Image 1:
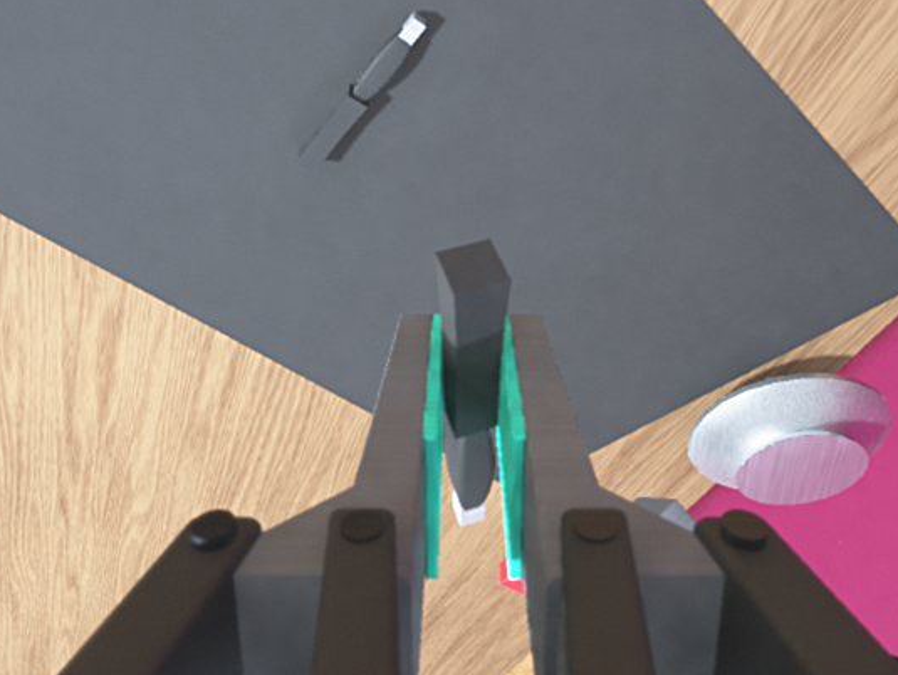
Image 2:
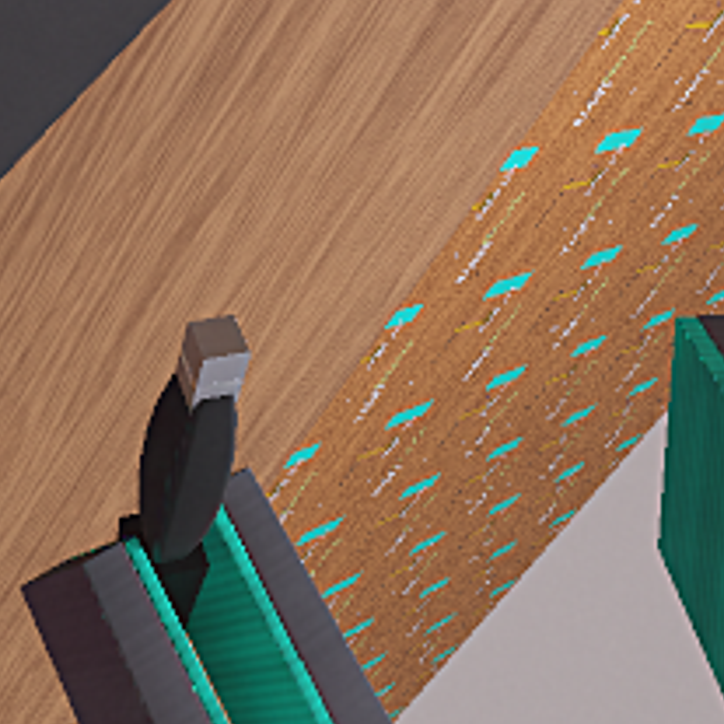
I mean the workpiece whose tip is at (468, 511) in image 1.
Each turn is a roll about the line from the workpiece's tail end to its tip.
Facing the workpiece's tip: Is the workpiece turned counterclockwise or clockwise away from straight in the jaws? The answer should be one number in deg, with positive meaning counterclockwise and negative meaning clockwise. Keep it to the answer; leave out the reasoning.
-19
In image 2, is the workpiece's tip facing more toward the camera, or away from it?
Toward
